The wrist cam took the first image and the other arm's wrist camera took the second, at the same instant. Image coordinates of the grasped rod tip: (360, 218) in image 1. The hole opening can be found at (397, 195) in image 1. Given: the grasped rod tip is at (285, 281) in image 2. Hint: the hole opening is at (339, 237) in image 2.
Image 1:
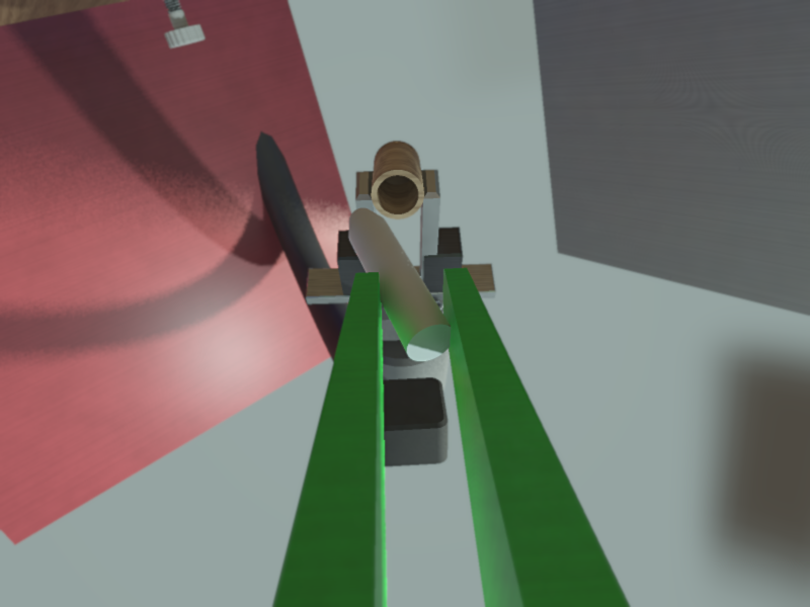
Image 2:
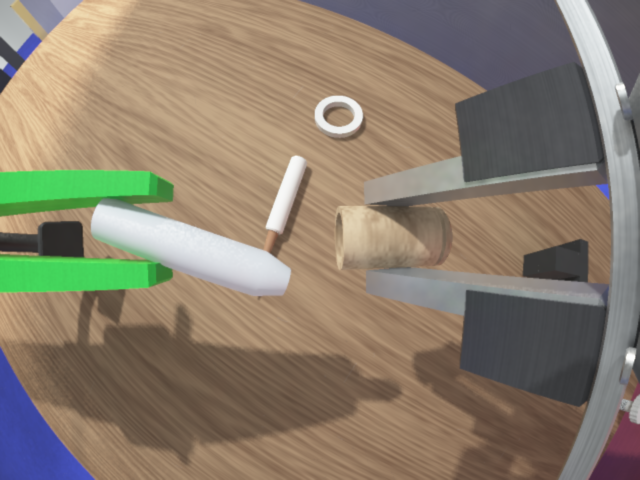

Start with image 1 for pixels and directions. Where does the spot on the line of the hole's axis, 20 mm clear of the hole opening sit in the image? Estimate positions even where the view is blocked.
(398, 220)

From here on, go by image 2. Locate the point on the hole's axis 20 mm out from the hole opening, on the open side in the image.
(269, 239)

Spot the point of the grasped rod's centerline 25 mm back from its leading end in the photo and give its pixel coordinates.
(202, 254)

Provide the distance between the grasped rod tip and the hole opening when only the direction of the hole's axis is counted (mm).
16

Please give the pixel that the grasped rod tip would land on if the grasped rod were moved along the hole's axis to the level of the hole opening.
(340, 280)

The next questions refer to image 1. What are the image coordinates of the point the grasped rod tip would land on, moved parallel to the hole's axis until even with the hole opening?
(363, 198)

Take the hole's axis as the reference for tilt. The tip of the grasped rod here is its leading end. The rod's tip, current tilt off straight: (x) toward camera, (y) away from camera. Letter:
x

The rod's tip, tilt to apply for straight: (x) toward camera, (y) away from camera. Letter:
y

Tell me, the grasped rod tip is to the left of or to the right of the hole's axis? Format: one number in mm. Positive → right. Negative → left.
-12

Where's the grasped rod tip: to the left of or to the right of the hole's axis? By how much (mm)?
12 mm left

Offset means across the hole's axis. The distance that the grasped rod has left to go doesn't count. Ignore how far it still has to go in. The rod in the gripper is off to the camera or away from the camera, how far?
Away from the camera, 2 mm.
